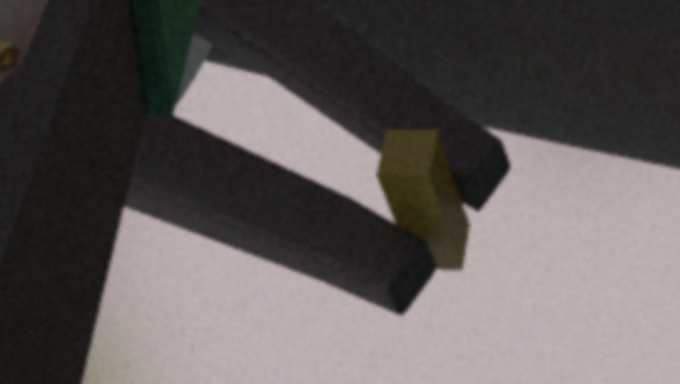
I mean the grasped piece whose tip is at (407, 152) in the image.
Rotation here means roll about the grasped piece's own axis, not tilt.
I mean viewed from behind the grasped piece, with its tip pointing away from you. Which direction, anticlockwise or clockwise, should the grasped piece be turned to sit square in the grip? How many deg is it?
28.8° anticlockwise

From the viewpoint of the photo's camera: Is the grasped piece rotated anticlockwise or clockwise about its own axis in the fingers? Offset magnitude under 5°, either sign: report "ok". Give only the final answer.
Anticlockwise

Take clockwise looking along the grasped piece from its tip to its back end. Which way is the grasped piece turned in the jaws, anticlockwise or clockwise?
Anticlockwise

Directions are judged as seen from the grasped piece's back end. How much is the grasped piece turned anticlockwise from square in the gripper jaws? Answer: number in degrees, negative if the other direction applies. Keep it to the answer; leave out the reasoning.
-28.8
